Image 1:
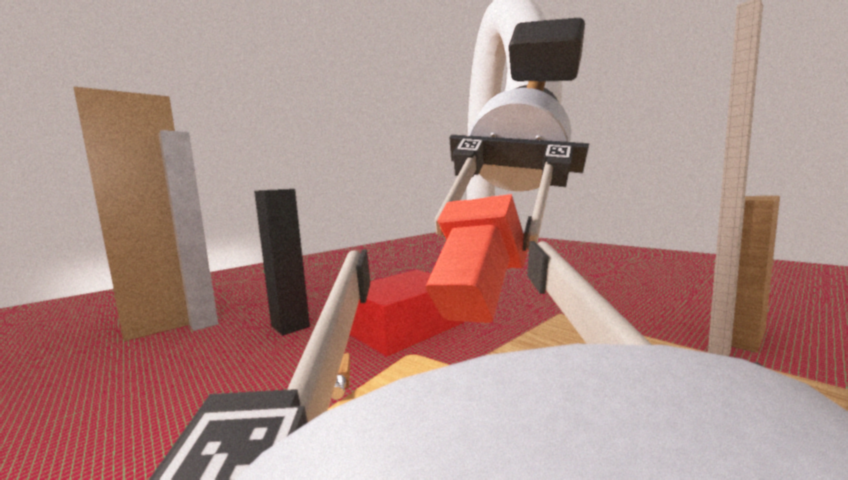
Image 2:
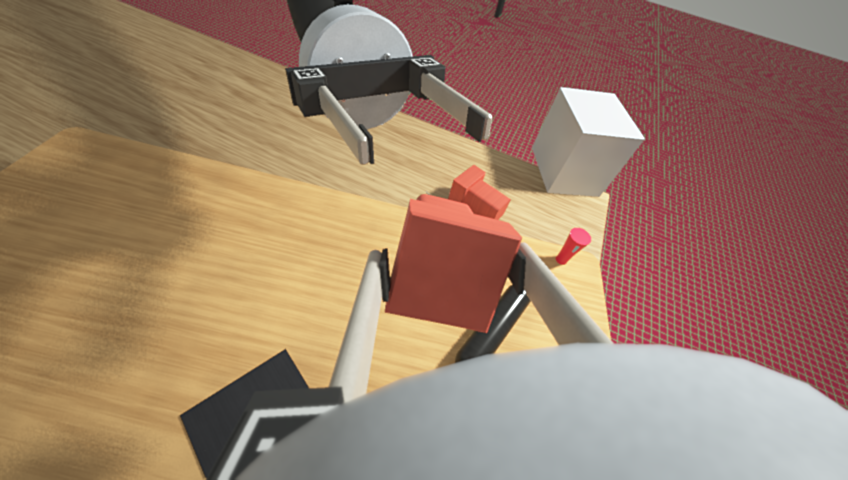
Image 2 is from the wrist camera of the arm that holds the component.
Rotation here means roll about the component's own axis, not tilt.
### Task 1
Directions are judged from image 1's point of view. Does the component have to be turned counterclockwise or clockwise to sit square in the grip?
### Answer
Clockwise
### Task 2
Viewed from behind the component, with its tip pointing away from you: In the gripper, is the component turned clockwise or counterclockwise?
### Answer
Clockwise
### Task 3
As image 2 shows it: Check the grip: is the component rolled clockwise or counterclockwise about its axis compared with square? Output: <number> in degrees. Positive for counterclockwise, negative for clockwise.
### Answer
-17
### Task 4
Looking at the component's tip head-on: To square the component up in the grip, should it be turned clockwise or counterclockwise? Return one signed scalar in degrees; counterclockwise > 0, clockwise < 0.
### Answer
-17
